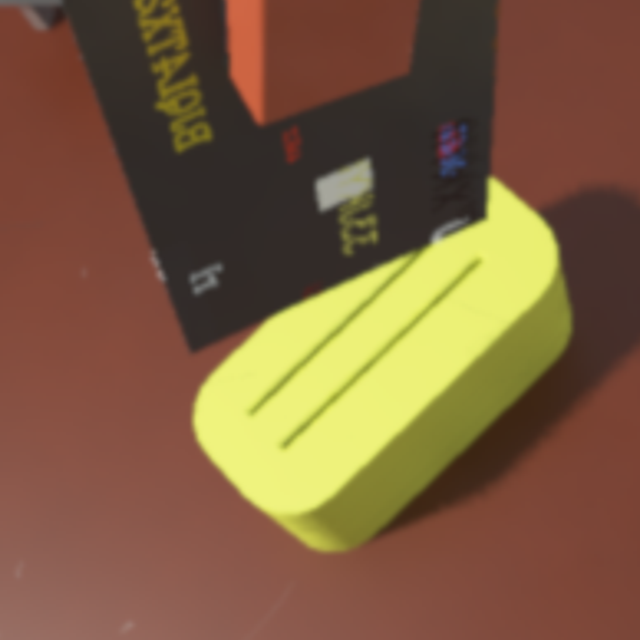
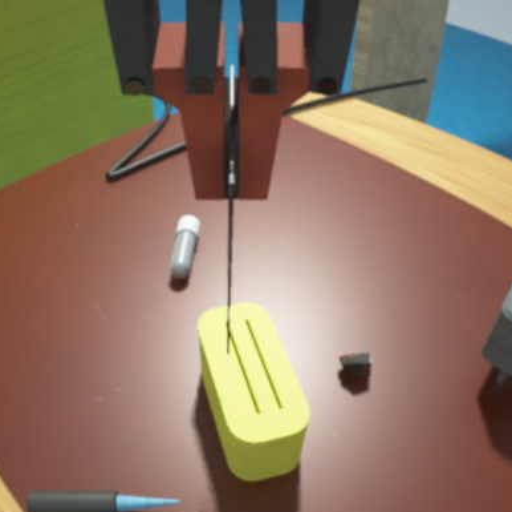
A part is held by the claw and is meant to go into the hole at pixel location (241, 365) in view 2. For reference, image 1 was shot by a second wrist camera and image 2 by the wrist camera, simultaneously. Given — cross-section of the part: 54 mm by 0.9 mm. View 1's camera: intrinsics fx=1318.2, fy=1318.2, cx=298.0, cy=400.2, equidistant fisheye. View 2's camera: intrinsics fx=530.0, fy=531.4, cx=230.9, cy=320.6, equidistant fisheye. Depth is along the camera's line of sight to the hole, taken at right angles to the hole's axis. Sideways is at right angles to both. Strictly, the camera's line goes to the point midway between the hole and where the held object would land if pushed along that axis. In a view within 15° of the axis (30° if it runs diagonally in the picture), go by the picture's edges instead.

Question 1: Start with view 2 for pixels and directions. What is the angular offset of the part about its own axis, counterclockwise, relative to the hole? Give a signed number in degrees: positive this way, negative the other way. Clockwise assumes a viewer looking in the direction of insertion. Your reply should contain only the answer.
-15
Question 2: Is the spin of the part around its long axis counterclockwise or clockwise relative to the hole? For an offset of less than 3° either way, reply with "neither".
Clockwise
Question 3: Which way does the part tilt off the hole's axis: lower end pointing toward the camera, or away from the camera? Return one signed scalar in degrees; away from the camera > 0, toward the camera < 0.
12
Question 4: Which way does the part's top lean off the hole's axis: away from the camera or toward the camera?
Toward
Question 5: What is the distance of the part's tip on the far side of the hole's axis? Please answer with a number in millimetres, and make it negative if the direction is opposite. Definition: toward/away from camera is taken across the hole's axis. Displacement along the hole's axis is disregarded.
0
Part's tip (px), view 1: (341, 284)
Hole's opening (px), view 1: (382, 350)
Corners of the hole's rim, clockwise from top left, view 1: (283, 440), (475, 258), (480, 262), (287, 445)
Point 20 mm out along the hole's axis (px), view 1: (359, 313)
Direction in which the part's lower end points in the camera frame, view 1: [0.09, 0.41, 0.91]
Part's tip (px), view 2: (228, 293)
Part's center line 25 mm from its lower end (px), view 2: (229, 254)
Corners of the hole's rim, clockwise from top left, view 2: (225, 325), (228, 324), (259, 411), (256, 411)
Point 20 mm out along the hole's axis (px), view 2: (242, 336)
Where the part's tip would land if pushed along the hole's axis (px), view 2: (228, 365)
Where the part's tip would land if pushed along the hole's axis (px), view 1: (397, 375)
